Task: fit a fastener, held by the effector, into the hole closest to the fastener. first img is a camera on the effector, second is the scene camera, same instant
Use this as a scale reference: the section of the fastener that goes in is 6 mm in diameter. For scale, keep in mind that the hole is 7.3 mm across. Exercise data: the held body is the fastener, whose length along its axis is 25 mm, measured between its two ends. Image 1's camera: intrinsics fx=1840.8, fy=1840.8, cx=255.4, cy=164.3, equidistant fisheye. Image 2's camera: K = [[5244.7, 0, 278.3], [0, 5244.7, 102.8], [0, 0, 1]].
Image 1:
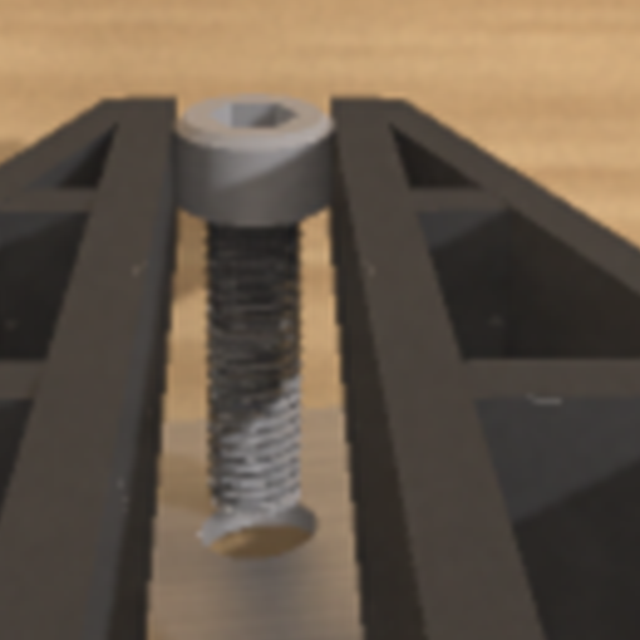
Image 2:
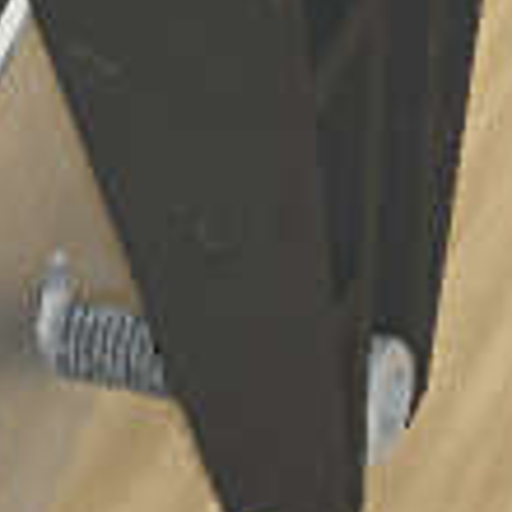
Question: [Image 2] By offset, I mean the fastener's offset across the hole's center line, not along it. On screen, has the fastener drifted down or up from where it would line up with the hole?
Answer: Down
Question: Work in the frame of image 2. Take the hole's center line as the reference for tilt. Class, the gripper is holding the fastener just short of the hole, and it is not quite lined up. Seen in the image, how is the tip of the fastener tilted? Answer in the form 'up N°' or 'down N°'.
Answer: up 4°
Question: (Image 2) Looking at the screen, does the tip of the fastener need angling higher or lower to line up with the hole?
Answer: Lower
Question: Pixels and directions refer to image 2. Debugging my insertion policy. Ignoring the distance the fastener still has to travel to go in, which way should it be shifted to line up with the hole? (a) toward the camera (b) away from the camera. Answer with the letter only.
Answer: a
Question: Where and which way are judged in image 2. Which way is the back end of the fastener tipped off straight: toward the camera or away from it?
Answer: The back end is tipped toward the camera.
